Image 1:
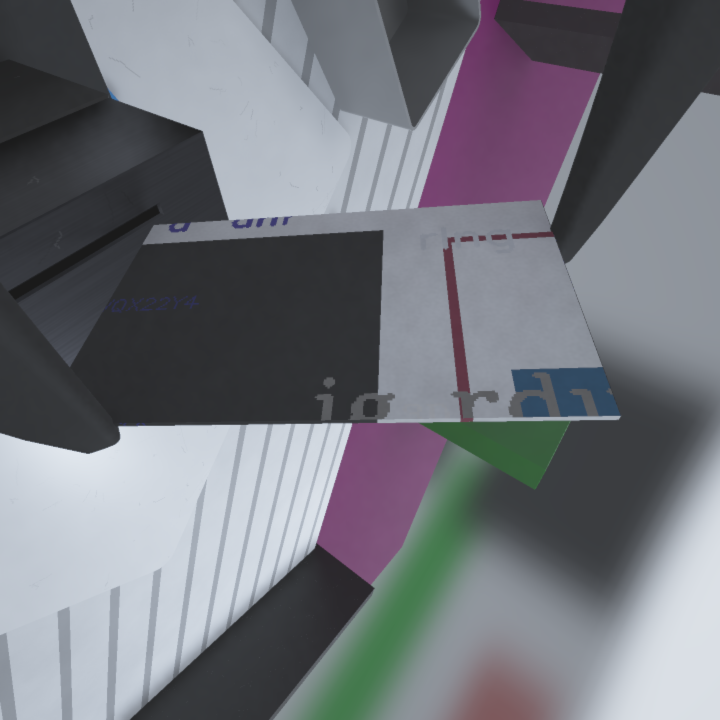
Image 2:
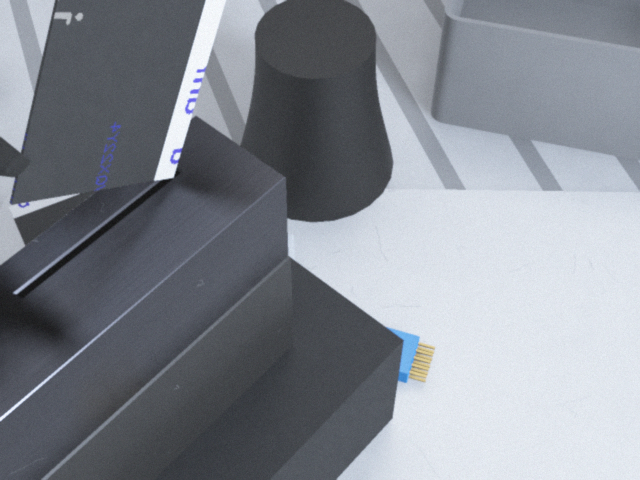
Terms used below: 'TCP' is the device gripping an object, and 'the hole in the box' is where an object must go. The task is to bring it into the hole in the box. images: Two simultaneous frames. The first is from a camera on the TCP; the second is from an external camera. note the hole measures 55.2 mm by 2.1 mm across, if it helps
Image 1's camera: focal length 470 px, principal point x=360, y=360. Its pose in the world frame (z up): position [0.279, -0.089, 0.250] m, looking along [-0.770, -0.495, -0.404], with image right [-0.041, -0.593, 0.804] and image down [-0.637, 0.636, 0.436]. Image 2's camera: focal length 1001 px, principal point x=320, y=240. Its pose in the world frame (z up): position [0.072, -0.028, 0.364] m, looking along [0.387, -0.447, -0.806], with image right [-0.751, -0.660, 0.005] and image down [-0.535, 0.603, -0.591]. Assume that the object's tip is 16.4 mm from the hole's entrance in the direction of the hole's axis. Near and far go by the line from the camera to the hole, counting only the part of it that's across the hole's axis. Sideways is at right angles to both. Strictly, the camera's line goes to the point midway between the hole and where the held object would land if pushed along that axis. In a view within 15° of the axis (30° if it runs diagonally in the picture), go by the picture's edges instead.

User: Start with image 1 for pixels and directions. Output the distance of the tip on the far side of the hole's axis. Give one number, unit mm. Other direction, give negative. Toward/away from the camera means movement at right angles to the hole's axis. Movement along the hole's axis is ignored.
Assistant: 1.7
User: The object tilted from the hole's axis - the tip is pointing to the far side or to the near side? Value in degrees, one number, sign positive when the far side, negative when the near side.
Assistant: -9
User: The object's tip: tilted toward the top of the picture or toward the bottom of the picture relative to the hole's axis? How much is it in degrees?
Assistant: 33 degrees down
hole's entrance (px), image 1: x=50, y=274
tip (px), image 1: x=106, y=307
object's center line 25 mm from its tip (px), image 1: x=231, y=301
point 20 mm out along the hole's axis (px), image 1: x=108, y=313
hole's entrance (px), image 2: x=102, y=229
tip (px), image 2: x=98, y=189
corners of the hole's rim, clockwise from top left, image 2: x=16, y=292, x=174, y=168, x=179, y=171, x=22, y=296
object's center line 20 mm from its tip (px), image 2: x=117, y=117
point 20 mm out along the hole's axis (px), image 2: x=88, y=180
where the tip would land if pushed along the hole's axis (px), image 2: x=109, y=229
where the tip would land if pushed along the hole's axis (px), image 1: x=60, y=276
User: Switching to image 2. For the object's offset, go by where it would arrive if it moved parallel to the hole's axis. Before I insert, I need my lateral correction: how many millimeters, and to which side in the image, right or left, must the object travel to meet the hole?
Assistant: 1.8 mm, left
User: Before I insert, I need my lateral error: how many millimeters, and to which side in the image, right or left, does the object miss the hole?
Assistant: 1.8 mm, right
